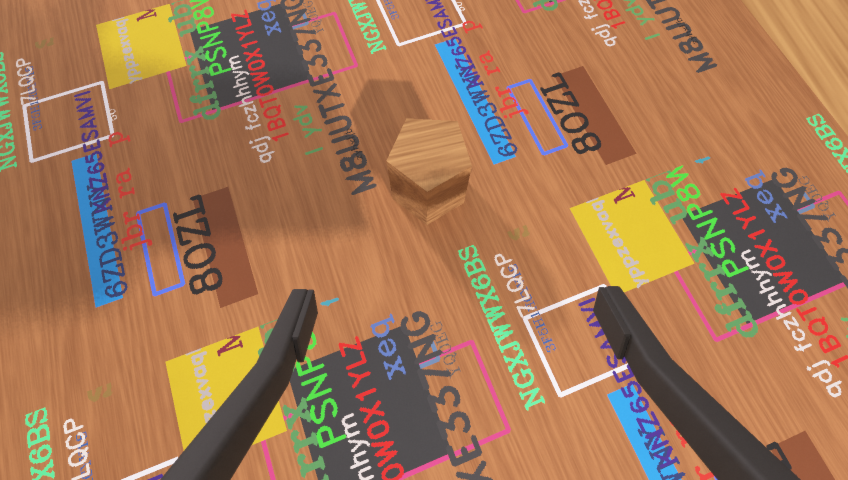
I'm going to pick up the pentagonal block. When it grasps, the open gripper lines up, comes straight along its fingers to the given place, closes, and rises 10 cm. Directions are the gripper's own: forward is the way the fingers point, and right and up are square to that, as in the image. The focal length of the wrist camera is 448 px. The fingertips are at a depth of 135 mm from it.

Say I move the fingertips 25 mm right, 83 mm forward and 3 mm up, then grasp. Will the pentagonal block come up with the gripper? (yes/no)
no

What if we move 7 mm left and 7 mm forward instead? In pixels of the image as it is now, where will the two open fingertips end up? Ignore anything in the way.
[297, 287] and [565, 285]

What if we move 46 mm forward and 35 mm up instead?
[329, 137] and [570, 135]

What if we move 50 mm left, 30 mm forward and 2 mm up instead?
[189, 243] and [426, 241]

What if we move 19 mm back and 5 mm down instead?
[304, 361] and [615, 358]

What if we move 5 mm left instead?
[299, 301] and [579, 298]

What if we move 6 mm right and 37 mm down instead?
[348, 383] and [592, 381]

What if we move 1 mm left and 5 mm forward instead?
[316, 290] and [587, 288]

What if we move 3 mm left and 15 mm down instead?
[313, 337] and [577, 335]
